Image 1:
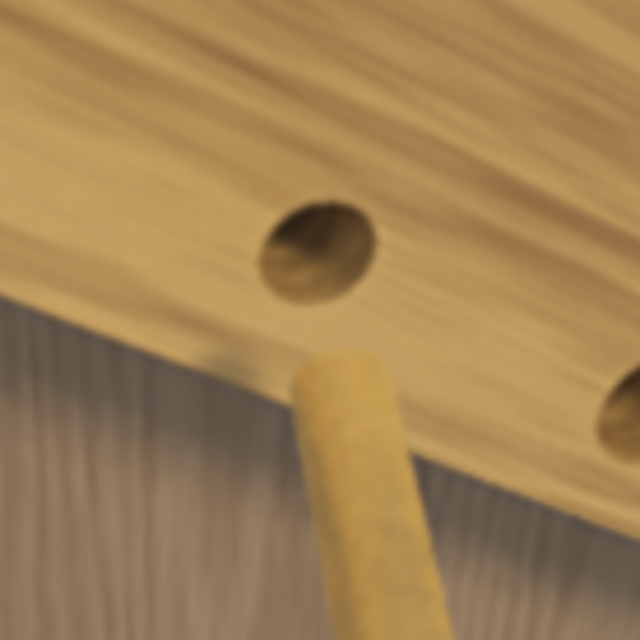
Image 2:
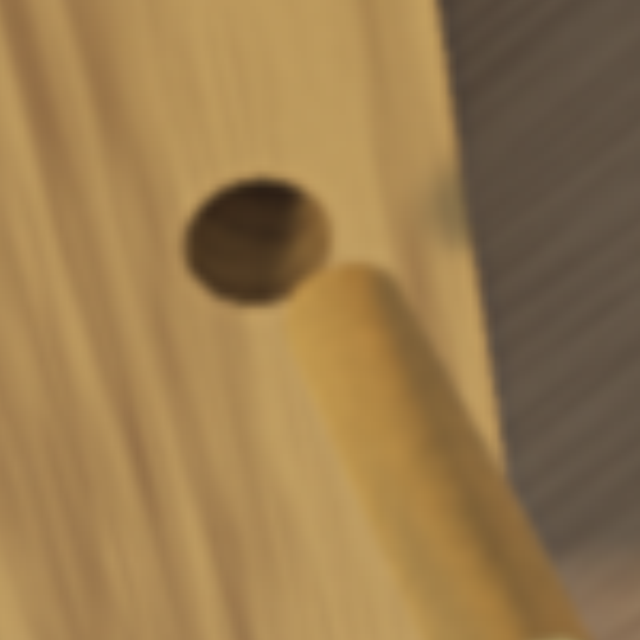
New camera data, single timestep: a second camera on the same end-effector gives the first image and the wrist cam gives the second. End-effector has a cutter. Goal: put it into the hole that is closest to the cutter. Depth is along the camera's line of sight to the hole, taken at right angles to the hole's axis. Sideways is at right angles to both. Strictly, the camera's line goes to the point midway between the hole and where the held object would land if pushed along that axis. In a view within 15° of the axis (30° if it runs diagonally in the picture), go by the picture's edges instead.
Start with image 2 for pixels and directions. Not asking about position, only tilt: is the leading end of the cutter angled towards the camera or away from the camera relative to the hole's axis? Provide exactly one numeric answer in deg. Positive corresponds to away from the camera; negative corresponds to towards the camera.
-4

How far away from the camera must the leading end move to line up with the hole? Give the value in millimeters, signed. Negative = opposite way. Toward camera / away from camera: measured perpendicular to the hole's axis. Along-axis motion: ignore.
1.1

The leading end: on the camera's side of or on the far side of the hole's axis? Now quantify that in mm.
Camera's side, 1.1 mm

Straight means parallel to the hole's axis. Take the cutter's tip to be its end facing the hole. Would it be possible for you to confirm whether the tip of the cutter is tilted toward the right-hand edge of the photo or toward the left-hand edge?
It is tilted toward the left-hand edge.

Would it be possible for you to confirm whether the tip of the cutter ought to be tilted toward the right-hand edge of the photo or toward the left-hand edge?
It ought to be tilted toward the right-hand edge.
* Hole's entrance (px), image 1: (317, 254)
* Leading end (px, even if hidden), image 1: (338, 380)
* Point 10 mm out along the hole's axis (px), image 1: (353, 324)
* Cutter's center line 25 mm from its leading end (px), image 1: (391, 630)
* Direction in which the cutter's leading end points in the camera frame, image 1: [-0.02, -0.73, 0.69]
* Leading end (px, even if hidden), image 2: (341, 308)
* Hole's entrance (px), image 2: (258, 243)
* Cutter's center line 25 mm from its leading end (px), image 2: (477, 582)
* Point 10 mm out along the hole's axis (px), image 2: (274, 326)
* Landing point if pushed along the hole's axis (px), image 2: (319, 215)
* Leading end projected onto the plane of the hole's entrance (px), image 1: (299, 299)

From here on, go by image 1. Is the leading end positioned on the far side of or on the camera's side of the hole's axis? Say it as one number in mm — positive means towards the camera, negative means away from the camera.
-3.3

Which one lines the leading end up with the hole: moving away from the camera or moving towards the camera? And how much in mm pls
Towards, 3.3 mm
